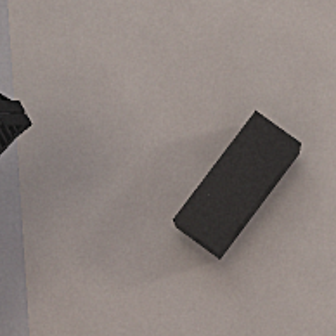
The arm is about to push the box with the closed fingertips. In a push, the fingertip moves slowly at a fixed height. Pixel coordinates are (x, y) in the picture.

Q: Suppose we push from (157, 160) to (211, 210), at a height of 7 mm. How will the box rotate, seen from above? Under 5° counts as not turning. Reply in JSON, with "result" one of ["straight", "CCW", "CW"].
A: {"result": "CCW"}
